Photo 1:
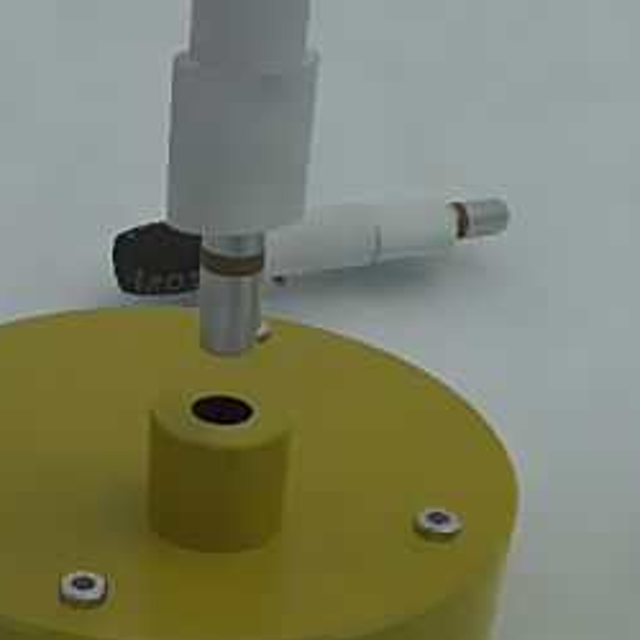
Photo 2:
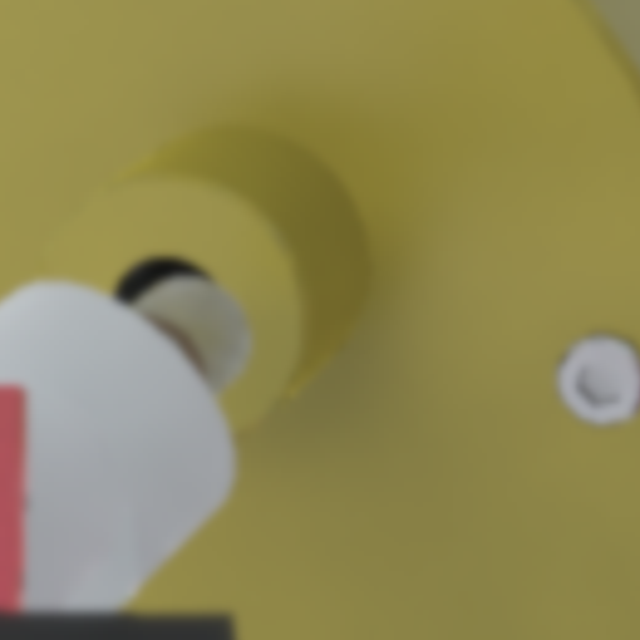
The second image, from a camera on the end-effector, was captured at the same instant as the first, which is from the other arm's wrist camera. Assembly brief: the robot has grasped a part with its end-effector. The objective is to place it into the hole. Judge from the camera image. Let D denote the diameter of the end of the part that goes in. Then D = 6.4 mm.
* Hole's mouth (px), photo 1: (222, 410)
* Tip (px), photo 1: (226, 345)
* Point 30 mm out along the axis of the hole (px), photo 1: (241, 135)
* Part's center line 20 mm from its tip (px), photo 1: (240, 152)
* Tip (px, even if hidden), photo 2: (196, 332)
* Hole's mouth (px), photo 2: (168, 314)
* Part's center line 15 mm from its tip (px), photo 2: (106, 408)
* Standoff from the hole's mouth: 10 mm
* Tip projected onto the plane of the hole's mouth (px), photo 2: (250, 286)
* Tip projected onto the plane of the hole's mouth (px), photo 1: (220, 432)

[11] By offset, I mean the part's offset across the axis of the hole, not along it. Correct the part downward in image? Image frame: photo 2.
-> Yes

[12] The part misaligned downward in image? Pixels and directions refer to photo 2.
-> No

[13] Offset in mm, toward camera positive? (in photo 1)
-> 5 mm

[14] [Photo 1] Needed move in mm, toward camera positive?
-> -5 mm
